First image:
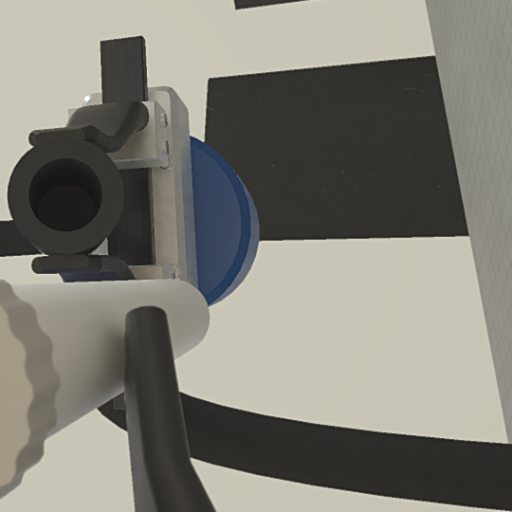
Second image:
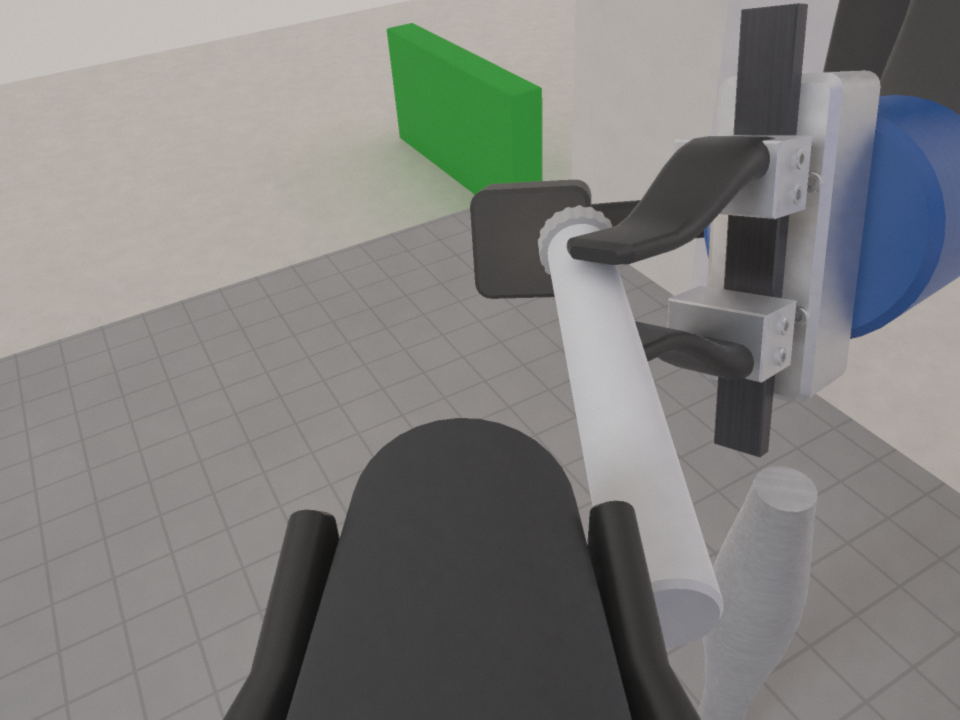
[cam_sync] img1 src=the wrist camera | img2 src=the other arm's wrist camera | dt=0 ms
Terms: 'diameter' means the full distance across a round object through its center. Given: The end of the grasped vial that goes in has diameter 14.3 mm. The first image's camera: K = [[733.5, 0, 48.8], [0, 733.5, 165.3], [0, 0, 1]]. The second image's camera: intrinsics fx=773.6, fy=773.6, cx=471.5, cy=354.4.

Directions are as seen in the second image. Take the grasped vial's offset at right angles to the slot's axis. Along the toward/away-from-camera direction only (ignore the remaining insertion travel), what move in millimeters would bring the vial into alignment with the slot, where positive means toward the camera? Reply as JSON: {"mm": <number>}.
{"mm": 24.8}

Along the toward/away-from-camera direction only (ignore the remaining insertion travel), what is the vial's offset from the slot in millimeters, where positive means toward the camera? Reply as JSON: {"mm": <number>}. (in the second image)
{"mm": -24.8}

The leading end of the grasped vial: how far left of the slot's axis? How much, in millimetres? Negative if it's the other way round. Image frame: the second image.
-21.5

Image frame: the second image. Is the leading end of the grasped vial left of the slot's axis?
no

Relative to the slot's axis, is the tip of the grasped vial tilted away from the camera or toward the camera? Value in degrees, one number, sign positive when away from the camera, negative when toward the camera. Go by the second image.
+17.7

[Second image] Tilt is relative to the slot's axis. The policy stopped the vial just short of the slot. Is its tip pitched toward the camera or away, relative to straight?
Its tip is pitched away from the camera.
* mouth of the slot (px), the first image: (65, 194)
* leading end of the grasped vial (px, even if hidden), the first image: (173, 315)
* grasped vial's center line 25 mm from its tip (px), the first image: (146, 323)
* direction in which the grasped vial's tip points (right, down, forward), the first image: [0.34, 0.14, 0.93]
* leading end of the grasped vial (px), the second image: (669, 619)
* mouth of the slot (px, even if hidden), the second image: (463, 522)
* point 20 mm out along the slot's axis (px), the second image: (465, 443)
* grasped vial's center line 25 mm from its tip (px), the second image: (634, 477)
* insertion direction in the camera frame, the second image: [0.00, 0.33, -0.95]
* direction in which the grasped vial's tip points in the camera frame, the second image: [0.01, 0.60, -0.80]
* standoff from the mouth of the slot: 8.7 mm
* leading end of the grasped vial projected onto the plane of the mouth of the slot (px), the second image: (687, 666)
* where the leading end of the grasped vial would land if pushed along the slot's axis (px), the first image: (167, 313)
